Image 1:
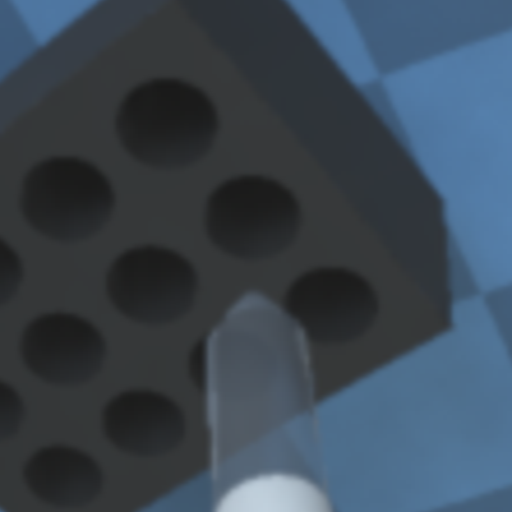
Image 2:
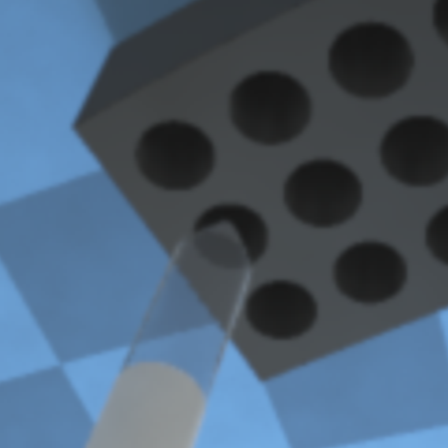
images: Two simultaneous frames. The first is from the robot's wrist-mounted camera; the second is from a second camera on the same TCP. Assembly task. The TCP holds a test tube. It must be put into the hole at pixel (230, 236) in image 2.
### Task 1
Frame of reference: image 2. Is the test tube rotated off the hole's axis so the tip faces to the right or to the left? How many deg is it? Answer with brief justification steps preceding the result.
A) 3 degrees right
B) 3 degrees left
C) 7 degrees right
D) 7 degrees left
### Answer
Tip at (225, 230)
50 mm back along its center line: (166, 381)
If it were straight, that would be at (205, 382)
The difference has a component of 39.0 px to the left
At about 6.07 px/mm, that's 39.0 / 6.07 = 6.4 mm
Its back end leans asin(6.4 / 50) = 7° that way, so its tip points to the right
=> C
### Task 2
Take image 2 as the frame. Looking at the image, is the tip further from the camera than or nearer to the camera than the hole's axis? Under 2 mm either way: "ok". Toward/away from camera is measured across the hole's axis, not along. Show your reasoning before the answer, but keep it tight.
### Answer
Image 2: tip at (225, 230), hole at (230, 236)
Image 1: tip at (253, 301), hole at (252, 218)
Let g be the gap along the axis, d the offset away from image 2's camera, and s the offset to the right in image 2
s ≈ -1.2 mm
In image 2 it looks -1.1 mm out along the axis: 0.51 g + 0.86 d = -1.1
In image 1 it looks 13.8 mm out along the axis: 0.49 g - 0.86 d + 0.15 s = 13.8
Solving: g = 12.9 mm, d = -8.9 mm
=> nearer
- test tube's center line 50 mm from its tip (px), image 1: (271, 497)
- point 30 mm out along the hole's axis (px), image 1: (234, 314)
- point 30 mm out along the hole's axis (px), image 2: (221, 313)
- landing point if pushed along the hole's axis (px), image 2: (230, 200)
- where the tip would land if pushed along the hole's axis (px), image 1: (259, 262)
